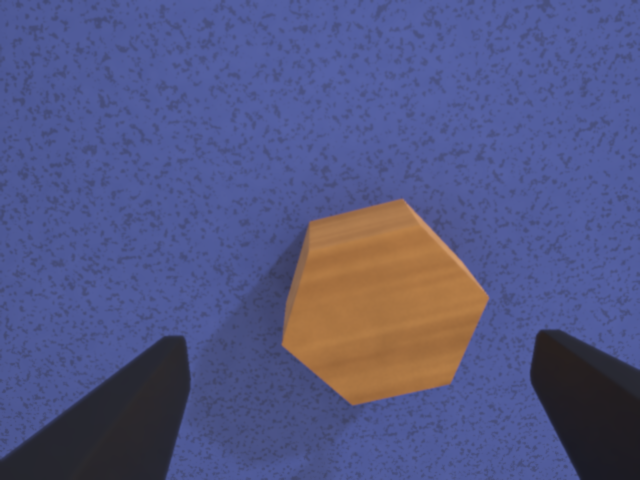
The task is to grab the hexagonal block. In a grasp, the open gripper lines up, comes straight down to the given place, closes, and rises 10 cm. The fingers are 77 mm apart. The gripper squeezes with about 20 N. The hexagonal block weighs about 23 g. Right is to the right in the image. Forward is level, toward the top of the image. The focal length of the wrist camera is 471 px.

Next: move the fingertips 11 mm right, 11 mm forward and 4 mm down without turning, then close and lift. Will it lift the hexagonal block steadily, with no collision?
No.

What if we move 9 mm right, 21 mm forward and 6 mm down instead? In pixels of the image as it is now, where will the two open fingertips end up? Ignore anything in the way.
[228, 261] and [579, 256]

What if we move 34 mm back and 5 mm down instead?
[206, 459] and [503, 453]

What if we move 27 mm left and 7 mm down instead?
[79, 344] and [406, 339]

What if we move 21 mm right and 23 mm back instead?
[285, 441] and [603, 435]

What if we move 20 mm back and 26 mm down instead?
[217, 367] and [482, 362]

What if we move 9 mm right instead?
[229, 359] and [573, 353]

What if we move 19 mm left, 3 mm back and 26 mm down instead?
[142, 313] and [420, 308]
